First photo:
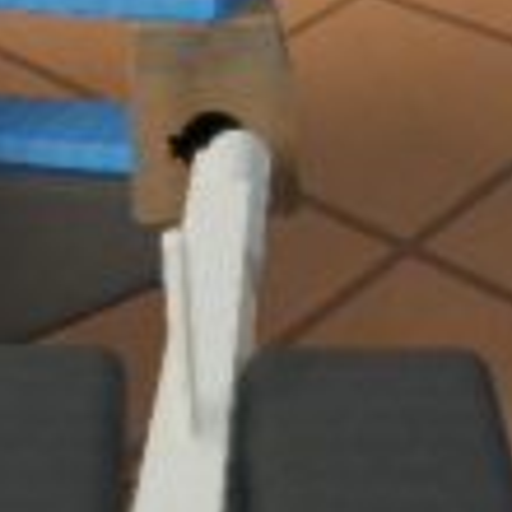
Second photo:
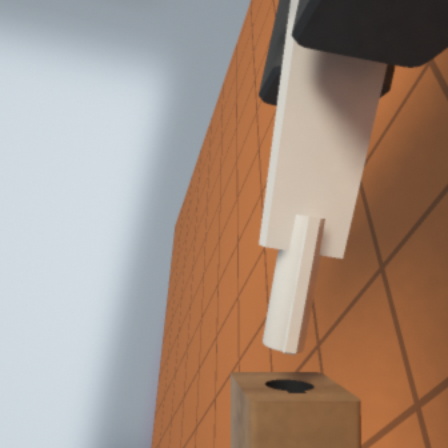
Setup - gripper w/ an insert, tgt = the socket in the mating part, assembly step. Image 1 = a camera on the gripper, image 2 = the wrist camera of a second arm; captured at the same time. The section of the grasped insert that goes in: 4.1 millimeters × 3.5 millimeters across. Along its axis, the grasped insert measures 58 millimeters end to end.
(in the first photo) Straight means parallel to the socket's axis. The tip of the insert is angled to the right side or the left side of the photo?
It is angled to the right side.

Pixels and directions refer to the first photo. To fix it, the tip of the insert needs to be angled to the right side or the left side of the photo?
It needs to be angled to the left side.

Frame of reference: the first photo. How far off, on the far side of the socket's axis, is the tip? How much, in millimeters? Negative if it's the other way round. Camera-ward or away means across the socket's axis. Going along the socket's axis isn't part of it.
-0.1

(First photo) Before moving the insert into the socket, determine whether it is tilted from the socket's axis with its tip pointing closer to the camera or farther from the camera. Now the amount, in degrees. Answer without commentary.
Closer, 8 deg

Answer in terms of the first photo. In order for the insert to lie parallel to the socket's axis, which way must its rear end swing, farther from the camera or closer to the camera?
Closer
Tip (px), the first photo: (238, 158)
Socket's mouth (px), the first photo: (213, 145)
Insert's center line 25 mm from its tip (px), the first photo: (202, 458)
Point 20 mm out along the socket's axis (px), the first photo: (224, 294)
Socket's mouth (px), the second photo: (289, 385)
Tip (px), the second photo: (282, 346)
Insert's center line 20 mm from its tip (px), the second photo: (324, 112)
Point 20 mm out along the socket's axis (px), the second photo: (288, 146)
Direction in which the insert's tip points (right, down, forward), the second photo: [-0.15, 0.98, 0.09]
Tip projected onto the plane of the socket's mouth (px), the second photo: (282, 381)
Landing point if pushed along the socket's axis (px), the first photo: (236, 140)
